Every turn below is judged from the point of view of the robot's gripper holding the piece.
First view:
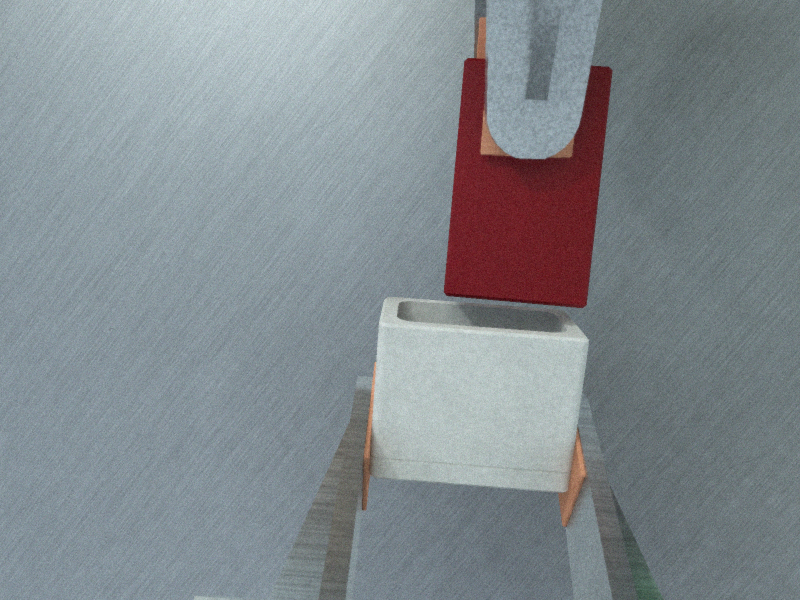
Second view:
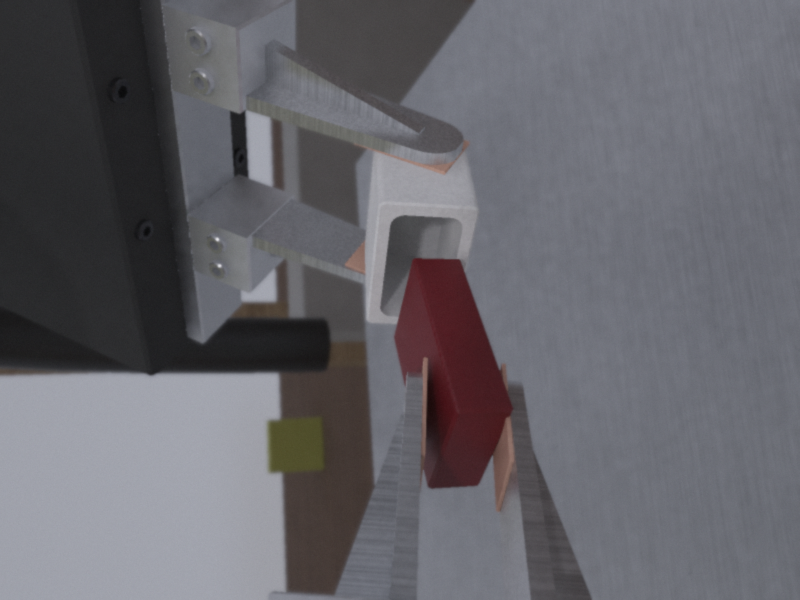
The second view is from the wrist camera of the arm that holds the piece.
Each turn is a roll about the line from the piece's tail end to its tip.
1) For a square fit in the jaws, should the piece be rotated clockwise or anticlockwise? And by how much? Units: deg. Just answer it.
anticlockwise, 7°

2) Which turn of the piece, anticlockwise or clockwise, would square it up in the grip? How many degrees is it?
anticlockwise, 7°
